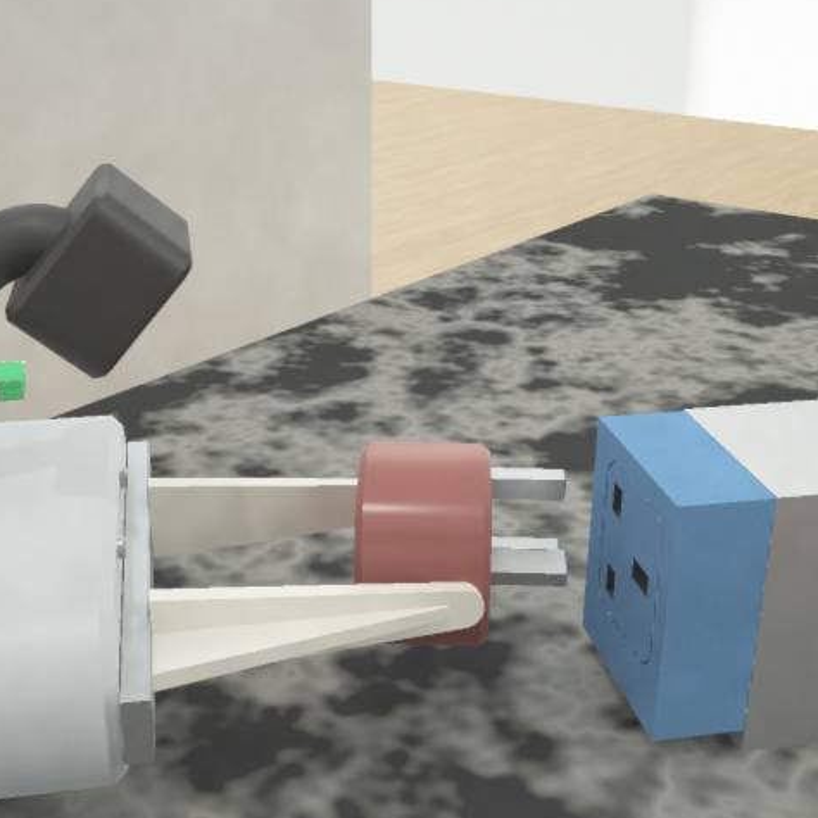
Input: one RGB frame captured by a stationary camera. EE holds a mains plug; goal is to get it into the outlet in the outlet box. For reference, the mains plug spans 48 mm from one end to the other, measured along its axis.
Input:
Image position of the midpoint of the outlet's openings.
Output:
(628, 561)
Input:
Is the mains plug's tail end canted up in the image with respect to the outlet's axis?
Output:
yes
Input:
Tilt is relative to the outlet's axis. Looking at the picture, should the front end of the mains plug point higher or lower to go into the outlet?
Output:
higher
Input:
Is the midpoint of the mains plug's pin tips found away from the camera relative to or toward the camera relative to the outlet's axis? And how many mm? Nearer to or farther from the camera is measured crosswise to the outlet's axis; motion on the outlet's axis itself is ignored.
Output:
away, 5.1 mm
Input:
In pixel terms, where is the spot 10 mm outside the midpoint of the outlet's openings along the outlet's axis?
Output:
(587, 564)
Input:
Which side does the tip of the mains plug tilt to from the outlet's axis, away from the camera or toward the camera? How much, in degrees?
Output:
toward, 11.6°
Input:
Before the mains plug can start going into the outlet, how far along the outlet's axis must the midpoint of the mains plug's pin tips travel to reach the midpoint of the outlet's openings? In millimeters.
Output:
13.4 mm
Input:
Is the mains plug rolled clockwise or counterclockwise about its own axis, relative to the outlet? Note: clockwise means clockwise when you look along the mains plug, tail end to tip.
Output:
clockwise
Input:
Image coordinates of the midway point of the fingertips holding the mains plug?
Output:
(454, 545)
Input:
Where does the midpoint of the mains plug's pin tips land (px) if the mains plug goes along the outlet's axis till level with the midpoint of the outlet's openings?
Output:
(618, 541)
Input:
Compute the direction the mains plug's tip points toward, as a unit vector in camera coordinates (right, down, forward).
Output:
[1.00, 0.02, -0.04]
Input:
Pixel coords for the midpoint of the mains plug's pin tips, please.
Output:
(564, 546)
